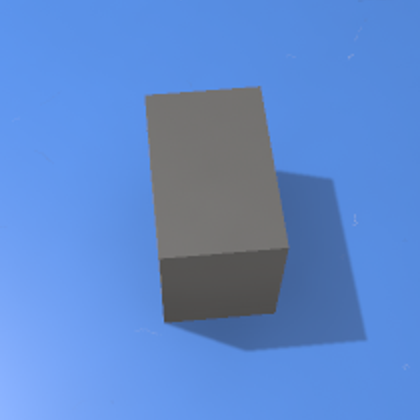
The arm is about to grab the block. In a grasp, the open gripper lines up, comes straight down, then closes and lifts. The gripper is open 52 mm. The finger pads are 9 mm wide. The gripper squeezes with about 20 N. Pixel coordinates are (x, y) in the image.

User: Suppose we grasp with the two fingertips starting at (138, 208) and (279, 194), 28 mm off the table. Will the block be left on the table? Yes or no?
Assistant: No
